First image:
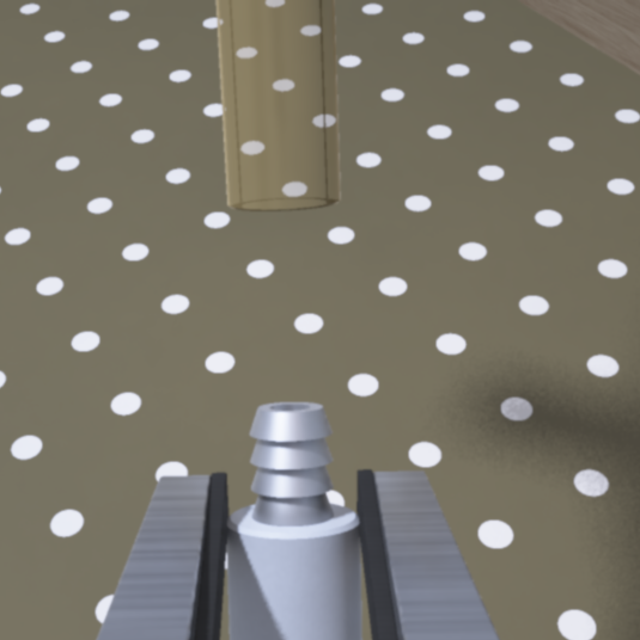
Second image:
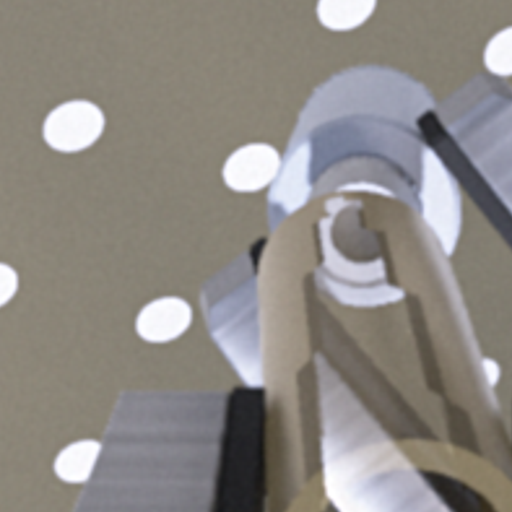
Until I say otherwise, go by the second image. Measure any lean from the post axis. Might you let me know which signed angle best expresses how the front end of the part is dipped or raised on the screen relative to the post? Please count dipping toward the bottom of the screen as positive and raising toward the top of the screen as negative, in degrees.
-7°
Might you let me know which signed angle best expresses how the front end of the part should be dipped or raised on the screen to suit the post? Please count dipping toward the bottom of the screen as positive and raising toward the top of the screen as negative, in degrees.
+7°
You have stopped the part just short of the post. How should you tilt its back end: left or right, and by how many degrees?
Left, 4°
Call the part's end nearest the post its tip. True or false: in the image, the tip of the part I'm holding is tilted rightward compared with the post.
False
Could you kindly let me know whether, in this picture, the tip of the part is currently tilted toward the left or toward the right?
The tip is tilted toward the left.
